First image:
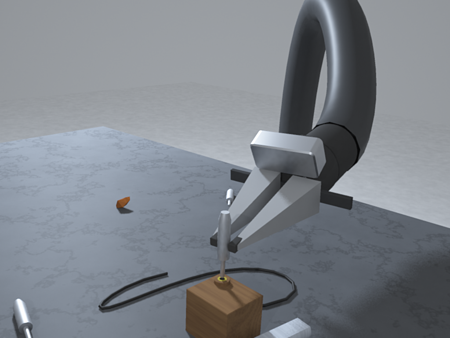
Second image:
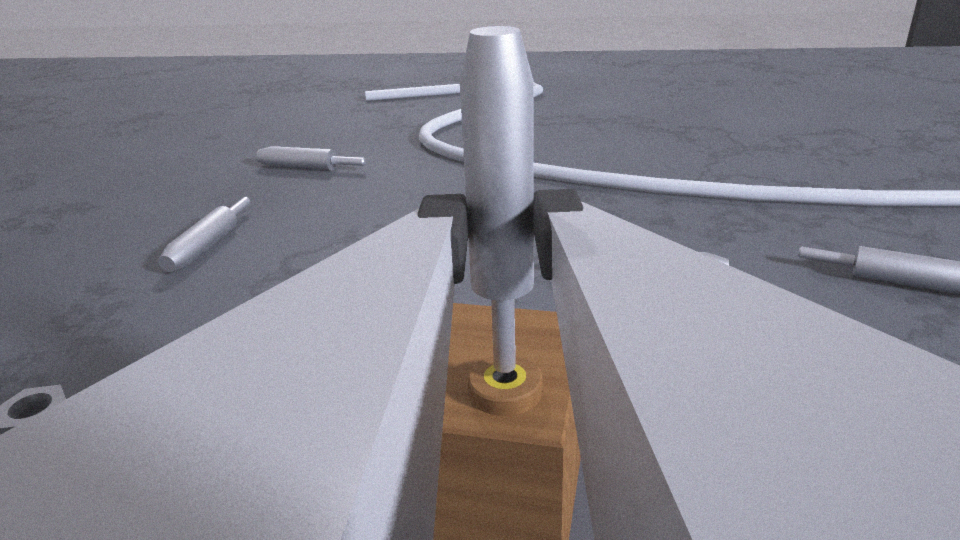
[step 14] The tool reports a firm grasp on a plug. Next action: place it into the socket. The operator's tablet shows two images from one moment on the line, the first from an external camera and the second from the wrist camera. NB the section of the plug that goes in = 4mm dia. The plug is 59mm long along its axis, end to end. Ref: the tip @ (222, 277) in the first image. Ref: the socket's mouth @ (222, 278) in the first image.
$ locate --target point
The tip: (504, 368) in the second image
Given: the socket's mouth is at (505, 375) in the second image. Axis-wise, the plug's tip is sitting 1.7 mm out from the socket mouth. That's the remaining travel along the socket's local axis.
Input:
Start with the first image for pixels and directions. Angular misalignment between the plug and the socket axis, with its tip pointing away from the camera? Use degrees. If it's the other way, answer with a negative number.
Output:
0
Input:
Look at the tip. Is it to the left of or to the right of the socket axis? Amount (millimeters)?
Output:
0.0 mm
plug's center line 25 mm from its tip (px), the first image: (223, 250)
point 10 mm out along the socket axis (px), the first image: (222, 268)
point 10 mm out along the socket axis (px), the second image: (503, 330)
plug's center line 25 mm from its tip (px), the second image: (501, 247)
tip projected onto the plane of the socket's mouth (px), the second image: (504, 375)
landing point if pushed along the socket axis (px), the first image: (222, 278)
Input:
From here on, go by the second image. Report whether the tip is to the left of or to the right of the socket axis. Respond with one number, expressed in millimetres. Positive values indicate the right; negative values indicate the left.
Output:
0.0
